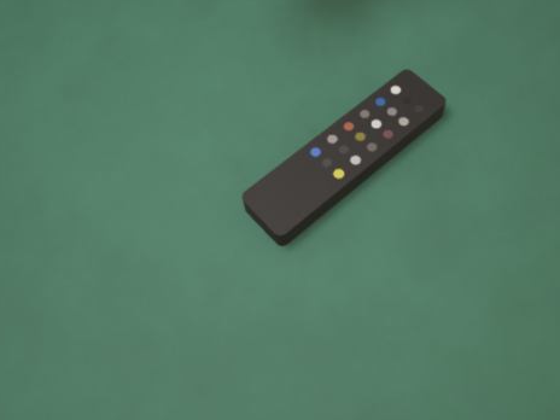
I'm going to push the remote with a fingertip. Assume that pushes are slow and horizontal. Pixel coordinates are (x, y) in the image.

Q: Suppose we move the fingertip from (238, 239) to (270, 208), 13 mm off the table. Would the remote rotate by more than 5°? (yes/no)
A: no
